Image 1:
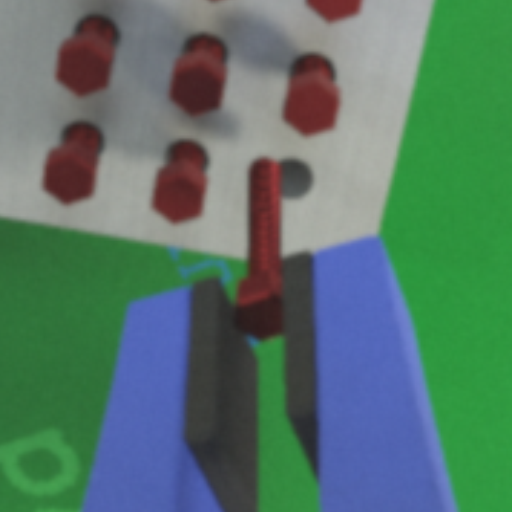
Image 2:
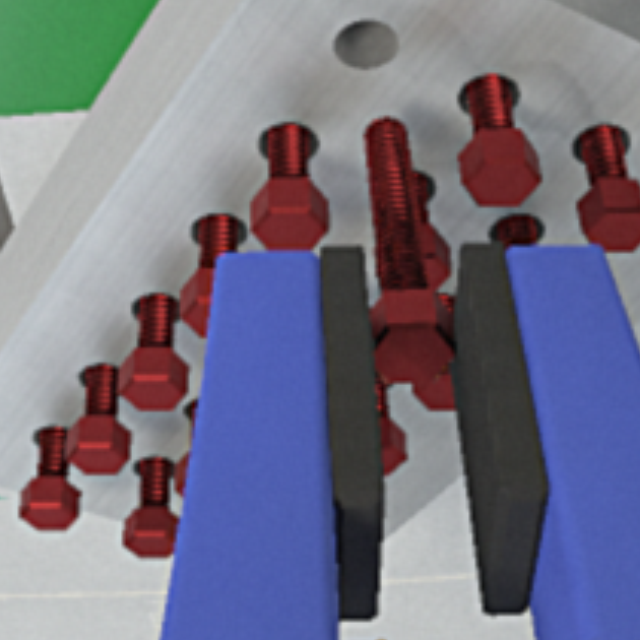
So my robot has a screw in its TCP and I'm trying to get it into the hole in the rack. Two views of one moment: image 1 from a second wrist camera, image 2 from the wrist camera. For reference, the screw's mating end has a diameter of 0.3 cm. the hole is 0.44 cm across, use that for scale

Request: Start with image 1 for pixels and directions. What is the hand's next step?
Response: Tilt the screw's back end 3° left and 8° to the near side, pivoting on its tip. Shift the screw 2.5 mm right and 2.9 mm to the far side. Then push it straight in.
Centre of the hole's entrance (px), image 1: [290, 179]
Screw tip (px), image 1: [264, 169]
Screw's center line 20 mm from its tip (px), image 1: [264, 311]
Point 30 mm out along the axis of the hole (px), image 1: [280, 351]
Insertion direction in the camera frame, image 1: [0.07, -0.54, 0.84]
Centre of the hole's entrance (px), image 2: [366, 45]
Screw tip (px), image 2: [385, 133]
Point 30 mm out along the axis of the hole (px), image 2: [393, 424]
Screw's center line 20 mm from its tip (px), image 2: [410, 345]
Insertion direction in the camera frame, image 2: [-0.01, -0.71, 0.70]
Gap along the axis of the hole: 4.6 mm
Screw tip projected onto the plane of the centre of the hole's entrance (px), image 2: [381, 85]
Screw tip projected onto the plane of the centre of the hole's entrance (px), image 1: [266, 148]
